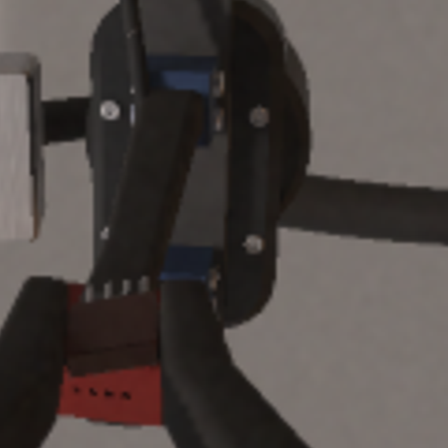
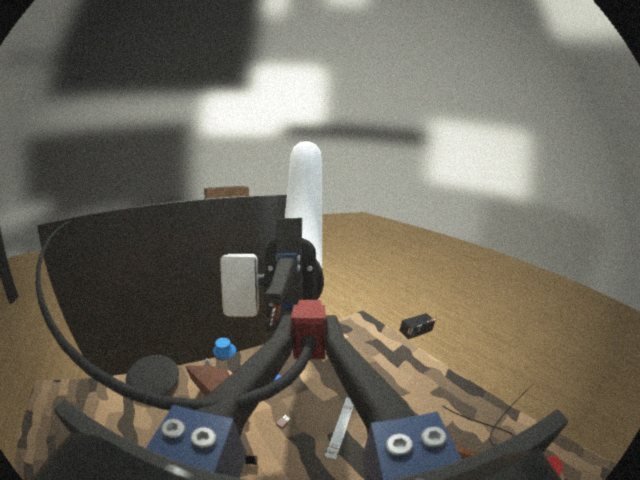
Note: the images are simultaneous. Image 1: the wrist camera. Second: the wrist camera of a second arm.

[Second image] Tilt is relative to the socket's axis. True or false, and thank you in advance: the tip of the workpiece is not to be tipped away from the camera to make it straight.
False
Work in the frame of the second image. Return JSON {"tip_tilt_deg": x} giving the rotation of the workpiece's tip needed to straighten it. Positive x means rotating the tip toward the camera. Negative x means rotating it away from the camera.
{"tip_tilt_deg": -10}
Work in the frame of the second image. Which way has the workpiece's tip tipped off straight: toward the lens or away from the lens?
Toward the lens, by 10°.
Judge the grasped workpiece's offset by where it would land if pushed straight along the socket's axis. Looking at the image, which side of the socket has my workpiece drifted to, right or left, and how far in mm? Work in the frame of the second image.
Left, 19 mm
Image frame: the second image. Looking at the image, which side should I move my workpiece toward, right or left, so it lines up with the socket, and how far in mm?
Right, 19 mm
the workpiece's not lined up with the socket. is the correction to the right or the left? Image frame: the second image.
to the right
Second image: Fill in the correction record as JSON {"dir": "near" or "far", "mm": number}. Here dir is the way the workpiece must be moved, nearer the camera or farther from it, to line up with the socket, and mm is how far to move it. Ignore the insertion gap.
{"dir": "near", "mm": 8}
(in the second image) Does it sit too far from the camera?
Yes.
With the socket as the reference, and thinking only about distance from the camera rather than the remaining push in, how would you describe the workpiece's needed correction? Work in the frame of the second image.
Closer to the camera
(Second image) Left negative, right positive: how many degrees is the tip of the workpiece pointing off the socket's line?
-2°
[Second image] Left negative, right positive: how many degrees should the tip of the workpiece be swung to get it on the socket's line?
2°
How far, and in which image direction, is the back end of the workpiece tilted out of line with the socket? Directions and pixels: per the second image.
2° to the right
